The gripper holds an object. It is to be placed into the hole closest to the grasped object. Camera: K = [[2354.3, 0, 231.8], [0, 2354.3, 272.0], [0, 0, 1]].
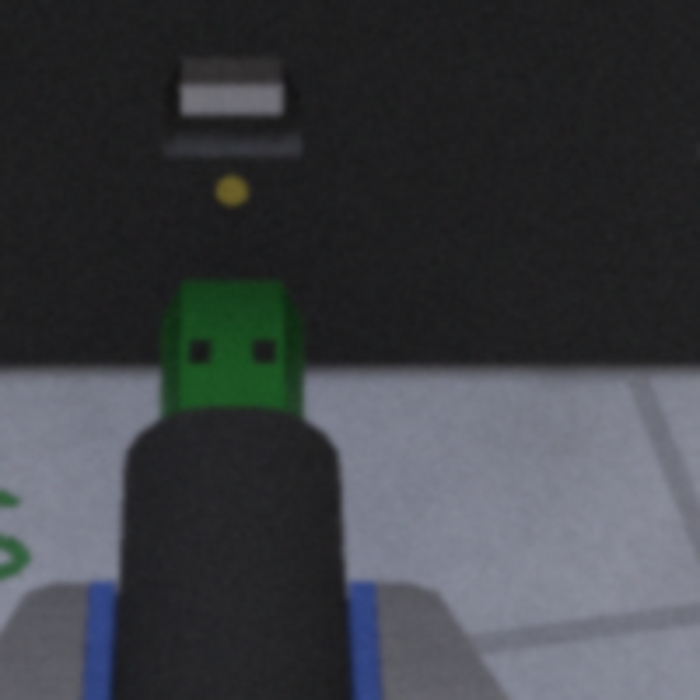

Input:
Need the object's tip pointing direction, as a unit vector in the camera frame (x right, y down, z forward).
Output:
[0.00, -0.69, 0.72]

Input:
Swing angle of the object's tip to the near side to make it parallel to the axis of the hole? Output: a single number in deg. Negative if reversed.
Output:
0

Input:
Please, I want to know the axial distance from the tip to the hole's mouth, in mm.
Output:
19.1 mm

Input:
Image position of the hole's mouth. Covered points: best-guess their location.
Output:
[231, 108]

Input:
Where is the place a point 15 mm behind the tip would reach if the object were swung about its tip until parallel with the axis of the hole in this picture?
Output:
[232, 526]

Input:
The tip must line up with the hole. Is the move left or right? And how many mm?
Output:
0.0 mm

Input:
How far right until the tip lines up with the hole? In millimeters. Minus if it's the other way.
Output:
0.0

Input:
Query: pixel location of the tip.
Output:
[232, 325]

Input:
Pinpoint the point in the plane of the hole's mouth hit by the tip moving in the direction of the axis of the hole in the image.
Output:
[232, 110]

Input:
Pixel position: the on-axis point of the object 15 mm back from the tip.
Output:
[232, 526]

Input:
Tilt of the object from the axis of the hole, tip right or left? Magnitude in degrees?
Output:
0°
